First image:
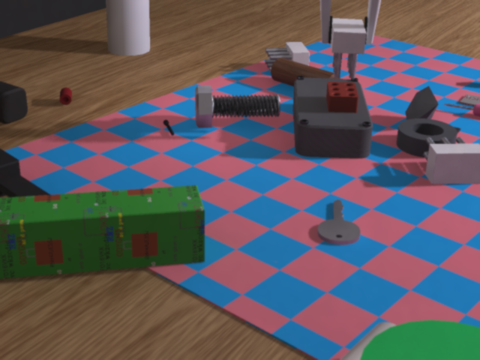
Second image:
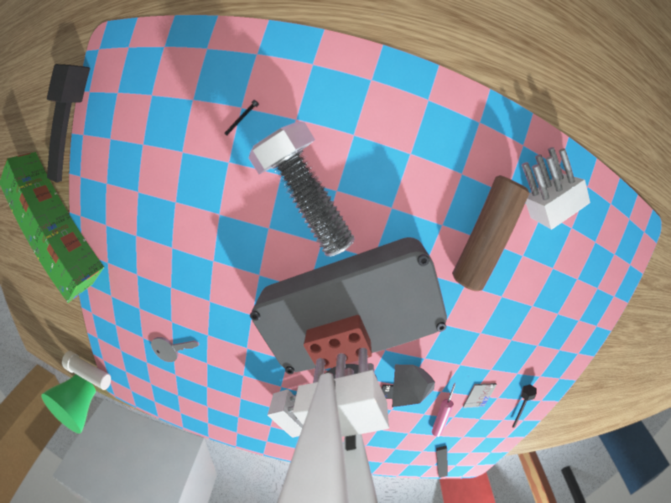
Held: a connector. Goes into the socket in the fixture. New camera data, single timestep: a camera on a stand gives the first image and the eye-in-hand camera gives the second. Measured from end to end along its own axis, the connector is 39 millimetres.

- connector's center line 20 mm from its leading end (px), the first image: (345, 48)
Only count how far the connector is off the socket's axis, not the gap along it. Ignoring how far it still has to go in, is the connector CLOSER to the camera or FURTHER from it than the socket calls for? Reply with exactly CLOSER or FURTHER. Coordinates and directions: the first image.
FURTHER
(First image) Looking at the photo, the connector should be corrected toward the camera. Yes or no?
Yes
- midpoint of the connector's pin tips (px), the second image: (345, 363)
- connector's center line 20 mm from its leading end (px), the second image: (343, 391)
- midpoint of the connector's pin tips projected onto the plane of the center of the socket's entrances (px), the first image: (342, 87)
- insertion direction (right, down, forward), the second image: [0.04, -0.39, 0.92]
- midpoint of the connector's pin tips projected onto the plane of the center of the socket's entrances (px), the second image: (345, 348)
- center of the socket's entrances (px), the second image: (338, 350)
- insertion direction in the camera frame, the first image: [-0.02, 0.89, 0.45]
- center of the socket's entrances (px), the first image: (342, 89)
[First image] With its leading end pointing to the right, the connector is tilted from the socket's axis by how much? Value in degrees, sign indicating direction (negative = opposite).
-1
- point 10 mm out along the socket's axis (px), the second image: (337, 362)
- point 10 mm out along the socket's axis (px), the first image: (343, 77)
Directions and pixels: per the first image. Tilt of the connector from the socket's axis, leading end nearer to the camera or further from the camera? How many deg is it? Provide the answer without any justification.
further, 1°
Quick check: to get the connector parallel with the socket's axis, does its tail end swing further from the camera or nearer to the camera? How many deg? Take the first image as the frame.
further, 1°
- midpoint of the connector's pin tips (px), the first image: (343, 72)
